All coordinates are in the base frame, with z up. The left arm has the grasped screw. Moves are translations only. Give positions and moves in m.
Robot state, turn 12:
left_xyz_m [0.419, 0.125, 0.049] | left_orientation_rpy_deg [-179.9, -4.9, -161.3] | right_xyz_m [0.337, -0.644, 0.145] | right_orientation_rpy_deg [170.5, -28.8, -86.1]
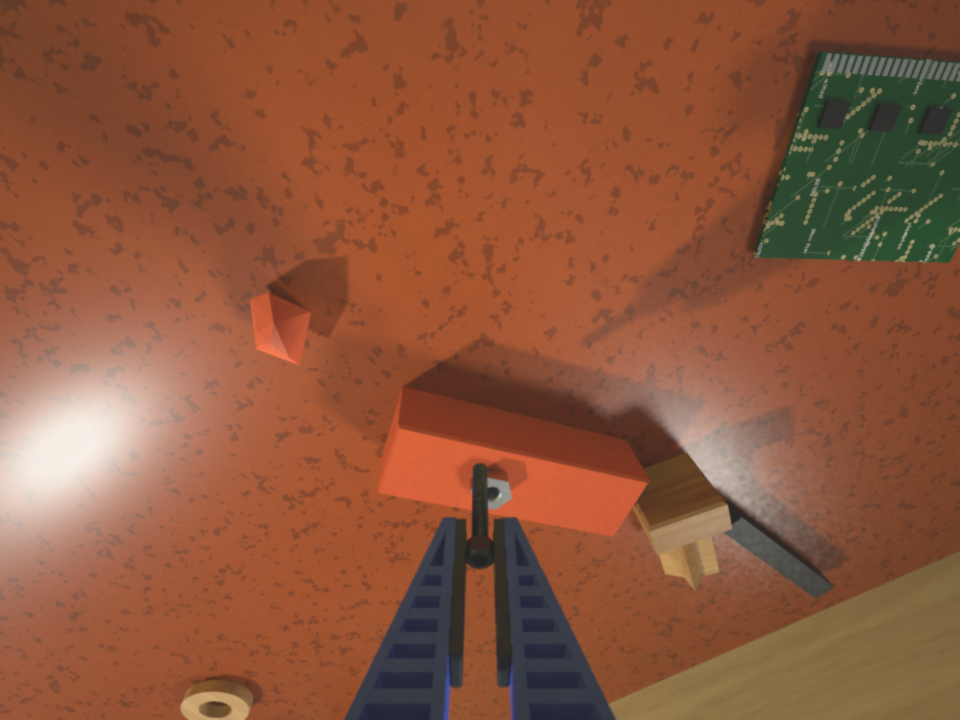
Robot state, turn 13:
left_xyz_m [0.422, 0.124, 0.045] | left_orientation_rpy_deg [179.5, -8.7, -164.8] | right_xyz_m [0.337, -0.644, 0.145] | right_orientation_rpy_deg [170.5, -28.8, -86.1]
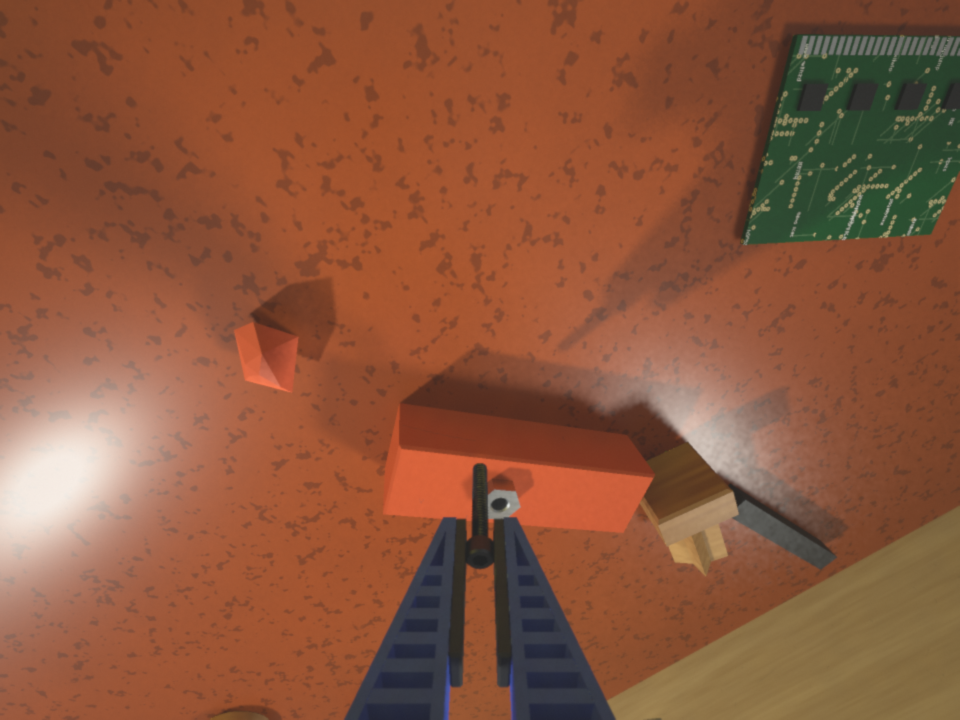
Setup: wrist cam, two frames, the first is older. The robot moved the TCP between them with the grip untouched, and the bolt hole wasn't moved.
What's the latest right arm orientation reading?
[170.5, -28.8, -86.1]
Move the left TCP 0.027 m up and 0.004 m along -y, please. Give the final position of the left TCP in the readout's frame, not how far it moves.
[0.422, 0.120, 0.072]
